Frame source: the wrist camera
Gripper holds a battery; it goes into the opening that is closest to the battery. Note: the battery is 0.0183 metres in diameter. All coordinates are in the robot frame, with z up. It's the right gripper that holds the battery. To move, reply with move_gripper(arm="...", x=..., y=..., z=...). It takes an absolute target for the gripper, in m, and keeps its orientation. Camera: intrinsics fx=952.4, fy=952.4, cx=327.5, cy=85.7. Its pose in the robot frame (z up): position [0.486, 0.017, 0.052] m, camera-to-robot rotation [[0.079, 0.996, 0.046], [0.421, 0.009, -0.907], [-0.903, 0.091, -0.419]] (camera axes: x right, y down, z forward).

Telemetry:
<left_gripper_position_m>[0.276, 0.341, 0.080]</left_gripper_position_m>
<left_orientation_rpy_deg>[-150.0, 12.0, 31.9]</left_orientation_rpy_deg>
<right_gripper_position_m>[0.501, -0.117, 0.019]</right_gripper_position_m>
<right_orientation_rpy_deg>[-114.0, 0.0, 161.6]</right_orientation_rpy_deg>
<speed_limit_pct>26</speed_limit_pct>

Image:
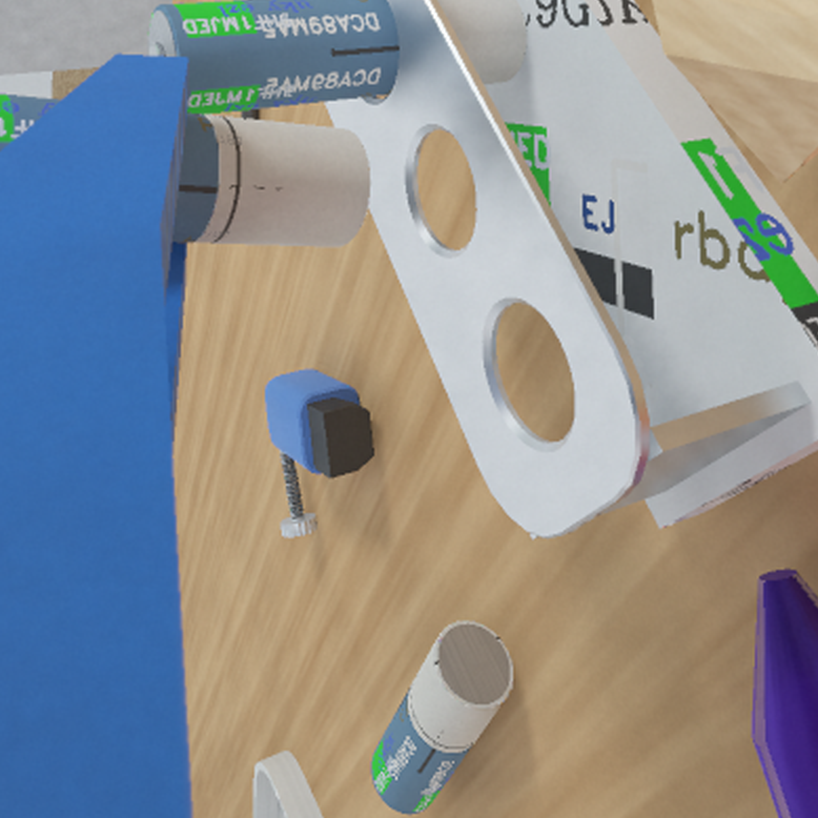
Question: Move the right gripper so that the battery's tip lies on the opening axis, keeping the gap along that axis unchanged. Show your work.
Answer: Now at [0.501, -0.117, 0.019]
Move by [0.002, 0.004, 0.000]
x: 0.501 + 0.002 = 0.503
y: -0.117 + 0.004 = -0.113
z: 0.019 + 0.000 = 0.019
Answer: move_gripper(arm="right", x=0.503, y=-0.113, z=0.019)

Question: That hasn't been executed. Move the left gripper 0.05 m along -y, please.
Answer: move_gripper(arm="left", x=0.276, y=0.291, z=0.080)
